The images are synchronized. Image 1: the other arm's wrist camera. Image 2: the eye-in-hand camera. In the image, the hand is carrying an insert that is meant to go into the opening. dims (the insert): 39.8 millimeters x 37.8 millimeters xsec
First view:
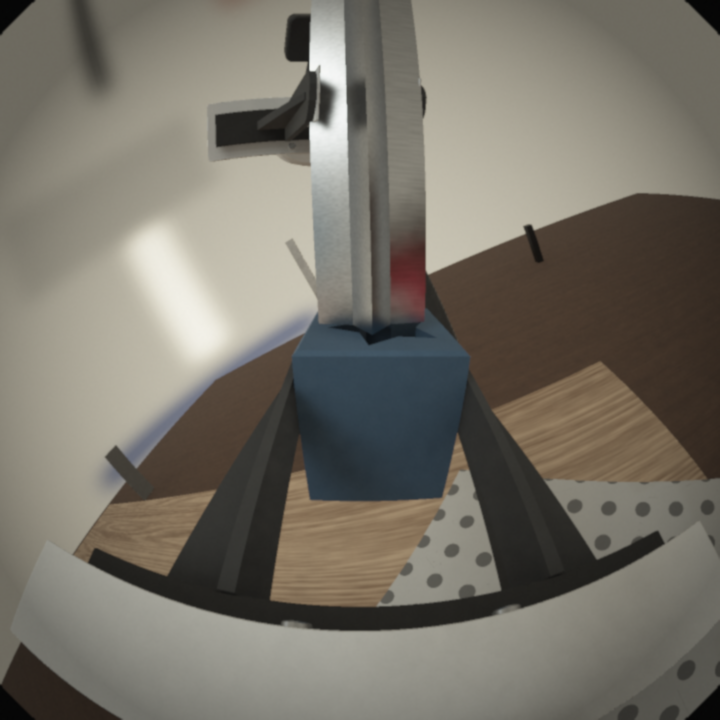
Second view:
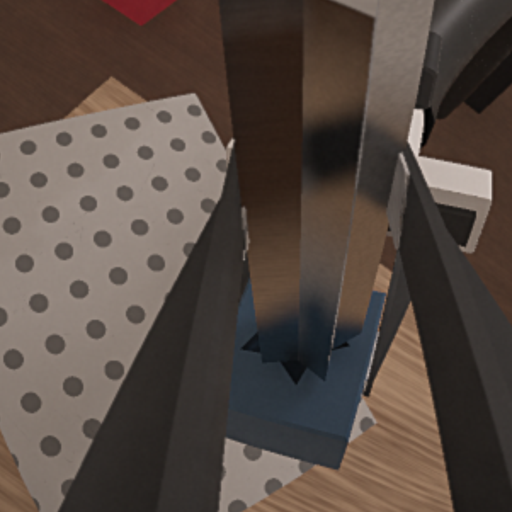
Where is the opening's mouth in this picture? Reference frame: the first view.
(384, 327)
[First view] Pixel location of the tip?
(371, 317)
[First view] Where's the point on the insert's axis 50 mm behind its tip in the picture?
(368, 188)
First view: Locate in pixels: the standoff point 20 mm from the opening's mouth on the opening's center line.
(386, 276)
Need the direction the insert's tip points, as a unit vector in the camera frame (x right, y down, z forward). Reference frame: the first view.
[0.03, 0.92, 0.40]
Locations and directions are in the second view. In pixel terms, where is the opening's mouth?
(294, 332)
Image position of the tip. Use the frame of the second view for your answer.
(307, 334)
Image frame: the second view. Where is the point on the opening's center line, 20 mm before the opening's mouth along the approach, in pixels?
(293, 309)
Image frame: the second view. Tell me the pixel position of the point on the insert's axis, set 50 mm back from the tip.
(311, 264)
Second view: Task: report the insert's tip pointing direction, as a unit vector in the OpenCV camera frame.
[0.02, 0.67, 0.75]
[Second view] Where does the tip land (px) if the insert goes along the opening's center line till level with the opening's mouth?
(307, 337)
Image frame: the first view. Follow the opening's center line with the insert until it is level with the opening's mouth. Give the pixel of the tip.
(371, 326)
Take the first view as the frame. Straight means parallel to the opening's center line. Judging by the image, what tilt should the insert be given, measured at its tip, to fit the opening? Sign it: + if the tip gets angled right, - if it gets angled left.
-2°
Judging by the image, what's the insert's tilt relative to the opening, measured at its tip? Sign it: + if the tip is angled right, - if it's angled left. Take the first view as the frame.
2°
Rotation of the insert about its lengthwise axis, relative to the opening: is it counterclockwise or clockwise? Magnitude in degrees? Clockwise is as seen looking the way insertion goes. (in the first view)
counterclockwise, 17°
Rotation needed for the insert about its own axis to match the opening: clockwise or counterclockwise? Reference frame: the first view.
clockwise
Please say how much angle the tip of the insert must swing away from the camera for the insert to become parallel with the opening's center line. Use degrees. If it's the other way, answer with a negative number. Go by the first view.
-1
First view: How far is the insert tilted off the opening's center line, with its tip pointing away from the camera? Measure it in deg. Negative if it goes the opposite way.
1
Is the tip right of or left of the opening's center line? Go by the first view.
left
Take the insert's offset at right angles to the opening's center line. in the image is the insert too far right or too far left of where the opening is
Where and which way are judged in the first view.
too far left
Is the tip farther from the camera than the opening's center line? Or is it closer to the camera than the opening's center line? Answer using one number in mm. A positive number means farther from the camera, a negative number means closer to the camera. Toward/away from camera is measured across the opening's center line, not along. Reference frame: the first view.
1
